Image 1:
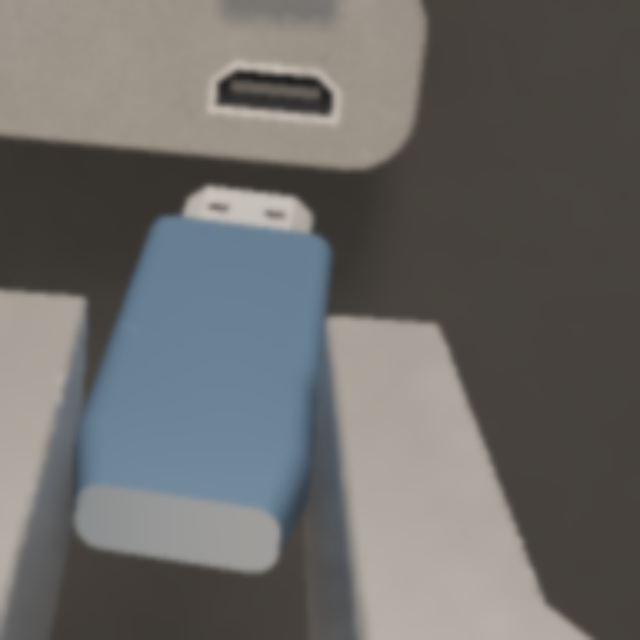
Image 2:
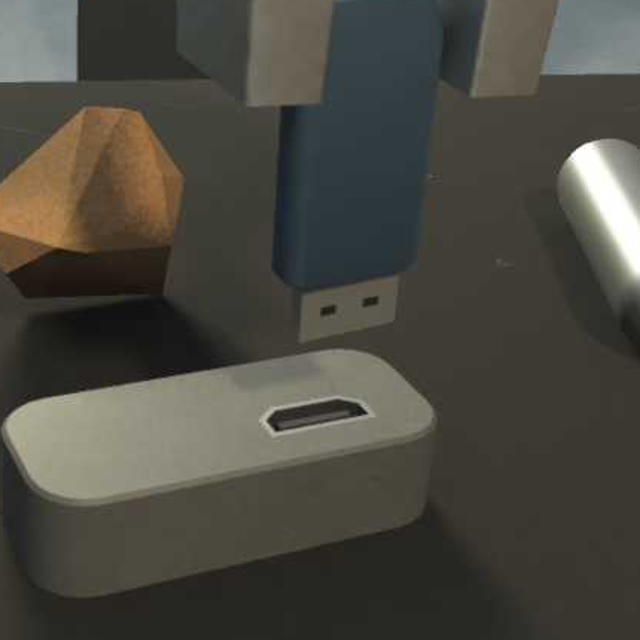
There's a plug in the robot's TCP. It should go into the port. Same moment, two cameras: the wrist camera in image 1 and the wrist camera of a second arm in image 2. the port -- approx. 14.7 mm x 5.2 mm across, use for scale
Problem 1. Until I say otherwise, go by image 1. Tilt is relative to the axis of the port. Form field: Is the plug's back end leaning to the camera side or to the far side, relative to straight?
The back end leans 5° to the far side.
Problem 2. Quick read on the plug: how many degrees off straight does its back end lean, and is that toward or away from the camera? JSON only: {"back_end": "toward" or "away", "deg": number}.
{"back_end": "away", "deg": 5}
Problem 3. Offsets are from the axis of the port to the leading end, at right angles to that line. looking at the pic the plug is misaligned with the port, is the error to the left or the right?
to the left
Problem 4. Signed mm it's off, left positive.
1.3 mm
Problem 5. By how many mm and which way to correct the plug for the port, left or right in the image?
1.3 mm right
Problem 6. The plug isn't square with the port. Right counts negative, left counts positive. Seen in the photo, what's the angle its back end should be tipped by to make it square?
-3°
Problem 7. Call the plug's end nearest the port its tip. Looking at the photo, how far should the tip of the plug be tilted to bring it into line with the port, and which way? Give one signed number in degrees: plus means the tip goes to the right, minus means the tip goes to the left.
-3°
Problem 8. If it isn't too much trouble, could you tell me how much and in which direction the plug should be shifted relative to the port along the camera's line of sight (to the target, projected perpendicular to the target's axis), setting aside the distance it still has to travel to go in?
7.1 mm toward the camera
